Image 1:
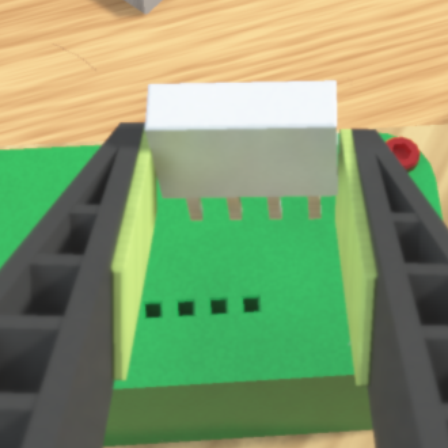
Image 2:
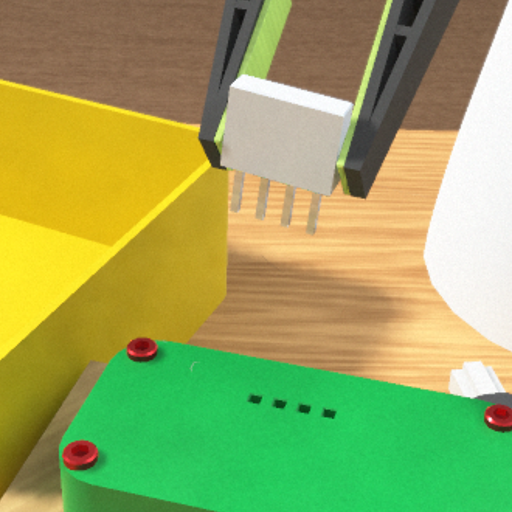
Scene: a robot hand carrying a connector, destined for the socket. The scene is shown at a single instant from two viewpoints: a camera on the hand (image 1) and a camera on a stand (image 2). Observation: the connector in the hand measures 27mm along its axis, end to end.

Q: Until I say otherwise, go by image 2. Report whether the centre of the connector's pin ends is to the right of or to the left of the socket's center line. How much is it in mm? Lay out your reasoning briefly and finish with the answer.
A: Lower end at (272, 221), socket at (292, 405)
Gap along the axis ≈ 38.3 mm
Pushed straight in, it lands at (265, 380)
Its miss has a component of 28.1 px to the left
Scale that way ≈ 4.93 px/mm
Offset = 28.1 / 4.93 = 5.7 mm
Answer: Left, 5.7 mm

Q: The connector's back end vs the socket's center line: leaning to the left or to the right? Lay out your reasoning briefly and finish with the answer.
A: Lower end at (272, 221)
20 mm back along its center line: (286, 126)
If it were straight, that would be at (276, 126)
The difference has a component of 10.1 px to the right
At about 5.56 px/mm, that's 10.1 / 5.56 = 1.8 mm
Its back end leans asin(1.8 / 20) = 5° that way, so its lower end points to the left
Answer: Right

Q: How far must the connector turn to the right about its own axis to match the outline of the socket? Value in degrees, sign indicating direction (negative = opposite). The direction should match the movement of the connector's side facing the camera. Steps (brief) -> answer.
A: Across its lower end, its midline runs from (231, 209) to (314, 233)
Matched to the socket, that would run from (230, 210) to (315, 231)
So it's rolled about 5° to the left
Answer: 5

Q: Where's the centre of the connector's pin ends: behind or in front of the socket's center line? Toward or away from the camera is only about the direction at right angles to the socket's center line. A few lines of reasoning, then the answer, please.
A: Image 2: lower end at (272, 221), socket at (292, 405)
Image 1: lower end at (255, 214), socket at (202, 306)
Let g be the gap along the axis, d the offset away from image 2's camera, and s the offset to the right in image 2
s ≈ -5.7 mm
In image 2 it looks 33.7 mm out along the axis: 0.76 g + 0.65 d + 0.01 s = 33.7
In image 1 it looks 11.6 mm out along the axis: 0.44 g - 0.87 d - 0.21 s = 11.6
Solving: g = 38.1 mm, d = 7.3 mm
Answer: Behind
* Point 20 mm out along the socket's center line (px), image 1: (200, 244)
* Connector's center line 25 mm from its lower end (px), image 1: (241, 111)
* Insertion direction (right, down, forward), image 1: [-0.03, 0.56, 0.83]
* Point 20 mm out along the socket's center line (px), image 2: (297, 324)
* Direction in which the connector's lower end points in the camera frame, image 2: [-0.14, 0.87, 0.47]
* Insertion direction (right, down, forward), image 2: [-0.05, 0.87, 0.48]
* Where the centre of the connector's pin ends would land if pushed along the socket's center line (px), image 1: (250, 339)
